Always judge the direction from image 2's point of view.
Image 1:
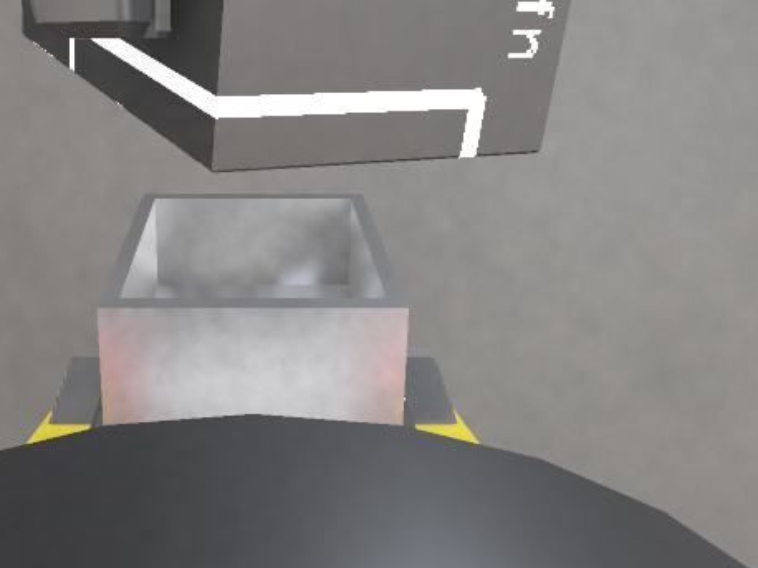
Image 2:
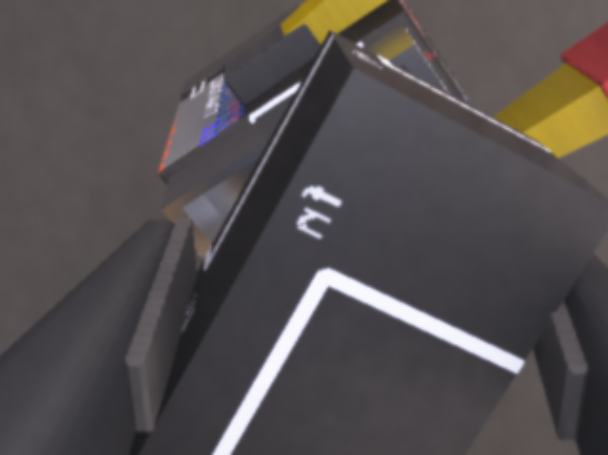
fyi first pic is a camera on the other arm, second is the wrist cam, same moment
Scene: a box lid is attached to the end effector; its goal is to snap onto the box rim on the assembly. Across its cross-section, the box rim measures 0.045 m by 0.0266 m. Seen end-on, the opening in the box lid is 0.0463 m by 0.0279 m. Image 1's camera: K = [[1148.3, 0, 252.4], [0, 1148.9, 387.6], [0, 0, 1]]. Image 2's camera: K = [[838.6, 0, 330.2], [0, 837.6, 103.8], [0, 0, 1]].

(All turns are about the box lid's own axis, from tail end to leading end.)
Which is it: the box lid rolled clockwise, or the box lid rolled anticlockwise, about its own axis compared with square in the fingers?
Clockwise

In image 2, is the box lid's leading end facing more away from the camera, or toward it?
Away

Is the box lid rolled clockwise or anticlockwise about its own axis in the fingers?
Clockwise
